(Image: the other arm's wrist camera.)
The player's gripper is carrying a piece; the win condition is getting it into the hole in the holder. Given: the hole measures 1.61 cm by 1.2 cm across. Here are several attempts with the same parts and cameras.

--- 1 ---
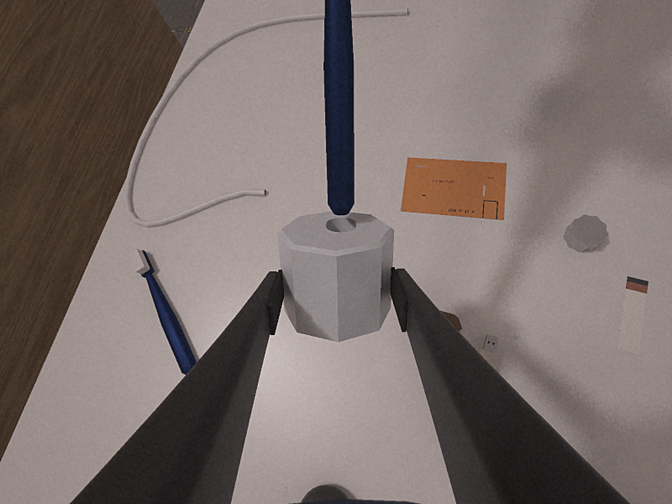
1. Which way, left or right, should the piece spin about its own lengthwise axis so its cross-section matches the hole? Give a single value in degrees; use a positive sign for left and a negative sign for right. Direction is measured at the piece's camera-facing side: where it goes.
0.0
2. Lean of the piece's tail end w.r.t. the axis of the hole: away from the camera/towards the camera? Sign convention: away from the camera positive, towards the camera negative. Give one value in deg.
0.0
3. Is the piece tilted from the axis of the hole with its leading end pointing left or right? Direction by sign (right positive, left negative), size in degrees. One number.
0.0
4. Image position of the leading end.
[341, 211]
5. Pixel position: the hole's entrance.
[341, 224]
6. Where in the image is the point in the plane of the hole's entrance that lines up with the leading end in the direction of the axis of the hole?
[341, 224]
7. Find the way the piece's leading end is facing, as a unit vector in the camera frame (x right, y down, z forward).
[0.02, 0.91, 0.42]

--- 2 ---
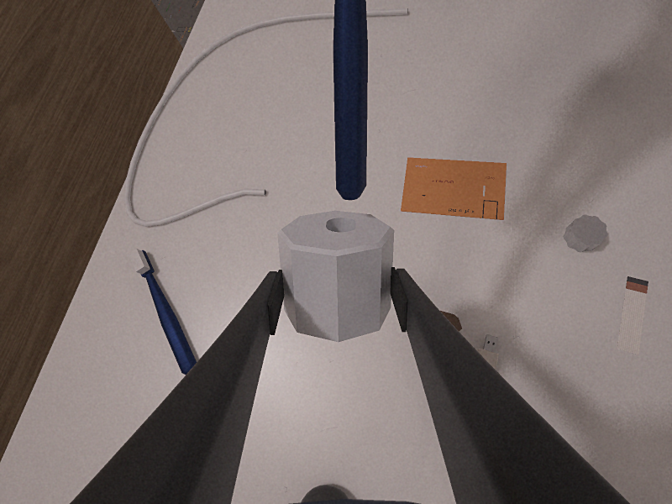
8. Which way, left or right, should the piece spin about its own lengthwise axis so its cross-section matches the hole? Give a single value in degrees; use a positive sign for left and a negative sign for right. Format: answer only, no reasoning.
-24.0
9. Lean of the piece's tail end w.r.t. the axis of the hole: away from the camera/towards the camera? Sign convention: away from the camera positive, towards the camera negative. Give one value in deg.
0.0
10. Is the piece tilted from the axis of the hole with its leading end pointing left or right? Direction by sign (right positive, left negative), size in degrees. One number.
0.0
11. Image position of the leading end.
[351, 196]
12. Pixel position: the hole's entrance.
[341, 224]
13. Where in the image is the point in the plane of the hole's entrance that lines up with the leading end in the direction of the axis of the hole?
[351, 223]
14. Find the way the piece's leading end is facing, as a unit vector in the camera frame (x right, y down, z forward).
[0.02, 0.91, 0.42]

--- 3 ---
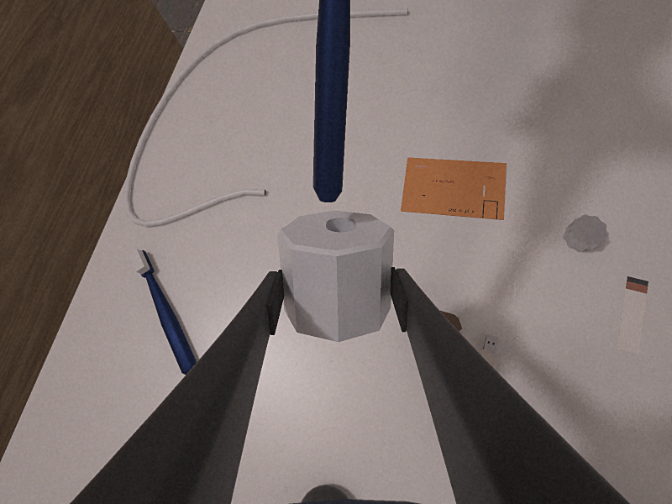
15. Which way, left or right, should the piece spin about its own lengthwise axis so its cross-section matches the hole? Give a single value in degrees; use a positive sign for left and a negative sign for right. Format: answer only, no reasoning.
+10.3
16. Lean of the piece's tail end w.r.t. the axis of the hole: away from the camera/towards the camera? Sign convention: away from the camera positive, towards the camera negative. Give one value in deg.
0.0
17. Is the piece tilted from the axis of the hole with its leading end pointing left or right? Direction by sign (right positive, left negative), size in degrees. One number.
-3.8
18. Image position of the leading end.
[326, 199]
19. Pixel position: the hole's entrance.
[341, 224]
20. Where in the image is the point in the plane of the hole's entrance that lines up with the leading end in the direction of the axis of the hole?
[327, 229]
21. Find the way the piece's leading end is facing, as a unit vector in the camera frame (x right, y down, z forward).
[-0.05, 0.91, 0.41]

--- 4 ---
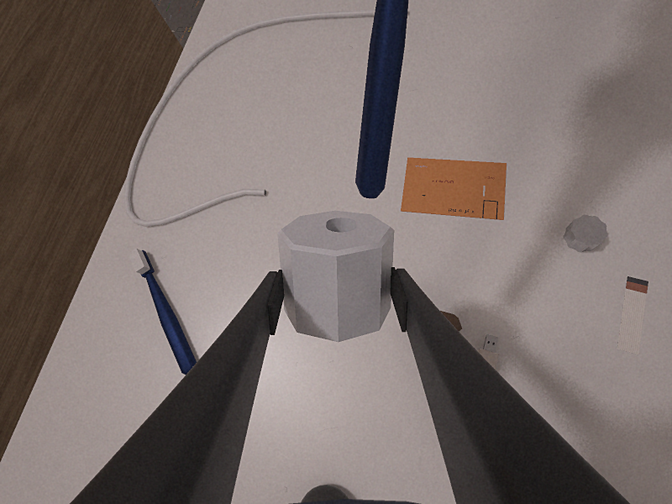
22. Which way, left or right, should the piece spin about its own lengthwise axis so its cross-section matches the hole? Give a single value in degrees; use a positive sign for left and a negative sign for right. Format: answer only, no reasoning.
+10.7
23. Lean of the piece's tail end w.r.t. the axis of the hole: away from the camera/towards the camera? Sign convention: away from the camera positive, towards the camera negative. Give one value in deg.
-1.3
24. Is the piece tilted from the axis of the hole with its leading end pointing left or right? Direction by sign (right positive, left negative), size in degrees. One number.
-6.0
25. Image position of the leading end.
[368, 194]
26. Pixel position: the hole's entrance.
[341, 224]
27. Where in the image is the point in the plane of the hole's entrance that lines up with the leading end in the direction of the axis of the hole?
[368, 223]
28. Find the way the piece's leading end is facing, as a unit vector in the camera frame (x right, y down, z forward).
[-0.08, 0.89, 0.44]

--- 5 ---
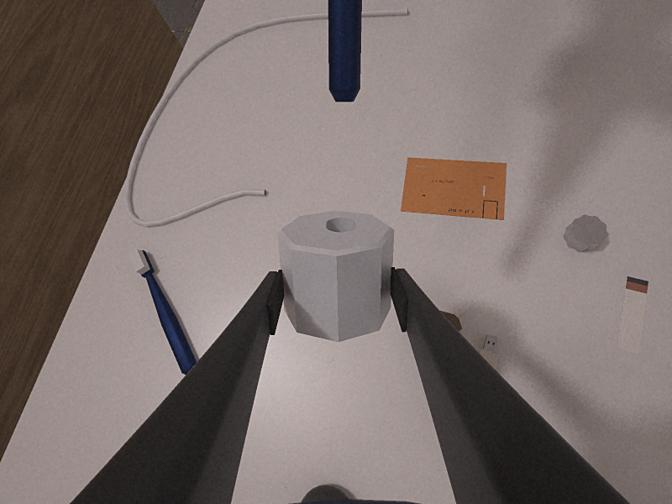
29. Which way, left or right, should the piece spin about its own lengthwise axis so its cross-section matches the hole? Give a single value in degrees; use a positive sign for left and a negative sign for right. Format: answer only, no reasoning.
-13.6
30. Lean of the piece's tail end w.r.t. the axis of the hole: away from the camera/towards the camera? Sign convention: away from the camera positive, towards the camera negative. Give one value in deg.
+0.5
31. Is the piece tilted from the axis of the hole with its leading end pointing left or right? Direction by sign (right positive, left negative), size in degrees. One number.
-1.0
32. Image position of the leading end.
[344, 101]
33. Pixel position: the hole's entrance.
[341, 224]
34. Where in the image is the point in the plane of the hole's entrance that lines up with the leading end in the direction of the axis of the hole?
[346, 221]
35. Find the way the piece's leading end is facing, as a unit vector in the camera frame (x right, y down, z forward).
[0.00, 0.91, 0.41]

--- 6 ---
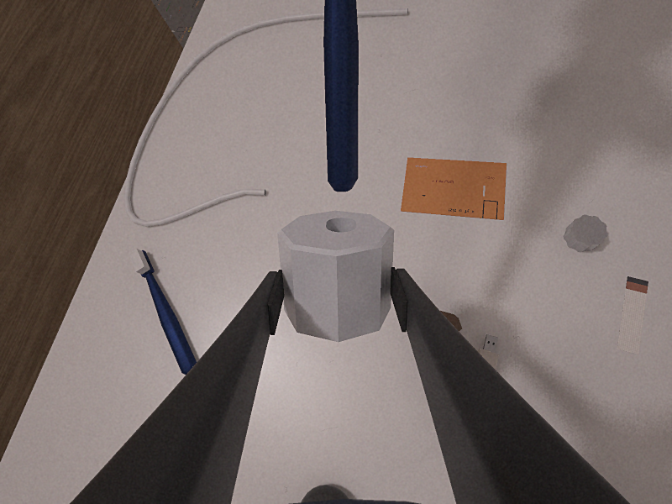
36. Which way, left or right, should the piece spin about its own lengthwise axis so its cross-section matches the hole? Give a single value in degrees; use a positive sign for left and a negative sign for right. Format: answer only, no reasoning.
-27.1
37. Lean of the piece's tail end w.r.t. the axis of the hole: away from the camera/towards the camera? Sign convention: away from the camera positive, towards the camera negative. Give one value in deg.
0.0
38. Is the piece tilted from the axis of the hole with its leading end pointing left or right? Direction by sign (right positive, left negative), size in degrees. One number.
0.0
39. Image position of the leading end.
[343, 189]
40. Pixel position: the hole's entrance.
[341, 224]
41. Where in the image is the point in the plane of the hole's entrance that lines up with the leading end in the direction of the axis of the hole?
[343, 219]
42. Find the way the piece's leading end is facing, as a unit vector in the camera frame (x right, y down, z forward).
[0.02, 0.91, 0.42]

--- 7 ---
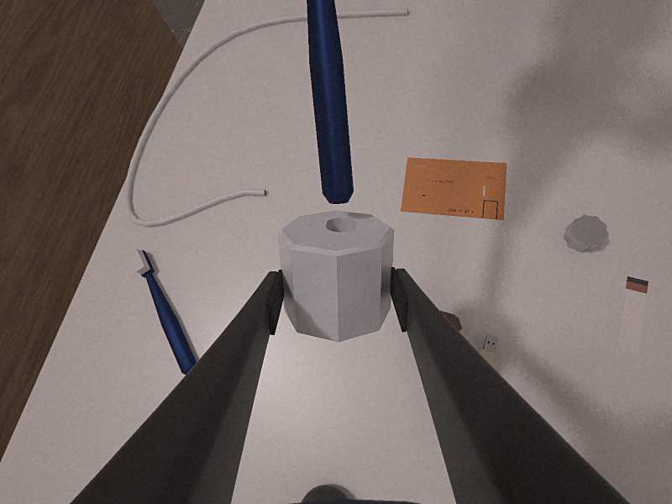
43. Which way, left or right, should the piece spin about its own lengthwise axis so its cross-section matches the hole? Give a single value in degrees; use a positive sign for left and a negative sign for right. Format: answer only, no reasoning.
+30.2
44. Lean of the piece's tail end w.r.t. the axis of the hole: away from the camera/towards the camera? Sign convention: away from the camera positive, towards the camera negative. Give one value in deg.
+10.9
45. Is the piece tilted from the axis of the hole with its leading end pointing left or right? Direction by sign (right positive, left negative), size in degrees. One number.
+4.2
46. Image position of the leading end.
[338, 202]
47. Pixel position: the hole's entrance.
[341, 224]
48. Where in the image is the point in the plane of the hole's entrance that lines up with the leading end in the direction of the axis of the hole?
[339, 223]
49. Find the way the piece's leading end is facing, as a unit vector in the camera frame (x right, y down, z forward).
[0.09, 0.97, 0.23]

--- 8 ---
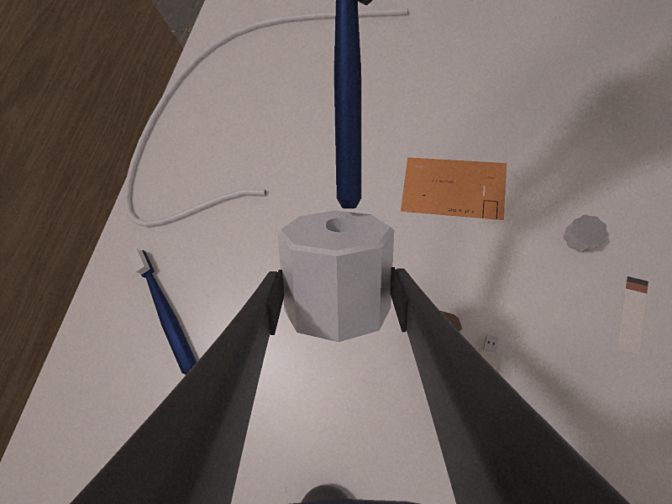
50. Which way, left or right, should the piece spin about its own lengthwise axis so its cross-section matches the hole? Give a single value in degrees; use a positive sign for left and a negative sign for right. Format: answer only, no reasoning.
0.0
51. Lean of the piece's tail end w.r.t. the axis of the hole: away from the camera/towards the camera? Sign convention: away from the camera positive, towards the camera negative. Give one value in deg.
+7.5
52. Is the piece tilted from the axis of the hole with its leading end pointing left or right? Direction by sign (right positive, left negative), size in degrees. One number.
+0.2
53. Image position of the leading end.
[349, 206]
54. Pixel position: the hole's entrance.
[341, 224]
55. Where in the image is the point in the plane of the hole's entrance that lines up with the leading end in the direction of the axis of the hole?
[349, 216]
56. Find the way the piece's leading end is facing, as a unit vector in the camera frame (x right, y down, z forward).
[0.02, 0.96, 0.29]
